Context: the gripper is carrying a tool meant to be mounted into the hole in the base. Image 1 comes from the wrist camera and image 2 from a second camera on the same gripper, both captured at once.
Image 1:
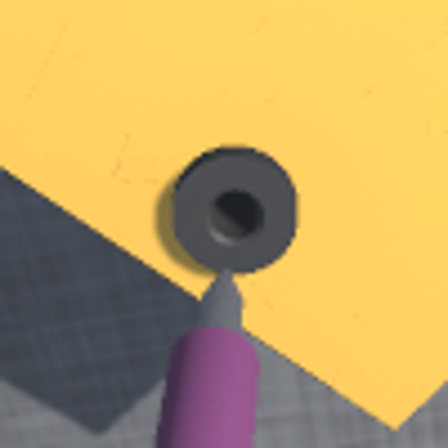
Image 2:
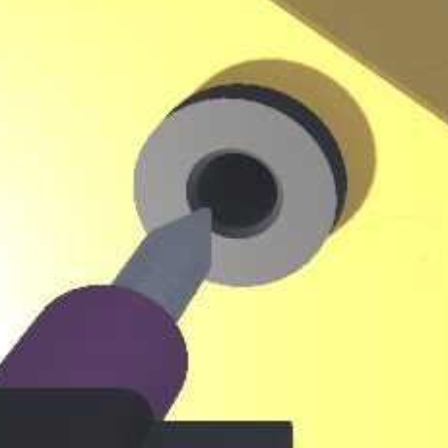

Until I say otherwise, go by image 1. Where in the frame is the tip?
(226, 271)
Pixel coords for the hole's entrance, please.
(234, 218)
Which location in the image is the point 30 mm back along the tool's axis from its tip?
(205, 436)
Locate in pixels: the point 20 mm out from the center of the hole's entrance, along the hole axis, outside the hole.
(230, 312)
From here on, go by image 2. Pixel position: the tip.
(206, 211)
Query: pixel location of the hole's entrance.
(234, 194)
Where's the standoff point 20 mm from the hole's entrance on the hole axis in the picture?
(127, 333)
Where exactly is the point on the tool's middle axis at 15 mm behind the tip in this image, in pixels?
(129, 325)
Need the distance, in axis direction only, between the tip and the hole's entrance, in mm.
7.9 mm
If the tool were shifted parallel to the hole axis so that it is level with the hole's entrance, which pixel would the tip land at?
(243, 164)
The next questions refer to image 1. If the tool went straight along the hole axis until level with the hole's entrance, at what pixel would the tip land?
(228, 236)
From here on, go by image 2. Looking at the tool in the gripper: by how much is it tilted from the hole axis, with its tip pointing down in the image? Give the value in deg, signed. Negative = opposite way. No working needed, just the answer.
-1
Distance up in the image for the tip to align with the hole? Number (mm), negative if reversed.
-2.2
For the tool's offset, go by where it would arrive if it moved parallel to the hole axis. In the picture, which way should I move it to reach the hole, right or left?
left
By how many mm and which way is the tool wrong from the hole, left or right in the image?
0.8 mm right
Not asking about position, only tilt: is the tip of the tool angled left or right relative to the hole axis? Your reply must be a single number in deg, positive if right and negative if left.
-2
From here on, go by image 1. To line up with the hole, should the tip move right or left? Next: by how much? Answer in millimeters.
right, 0.7 mm
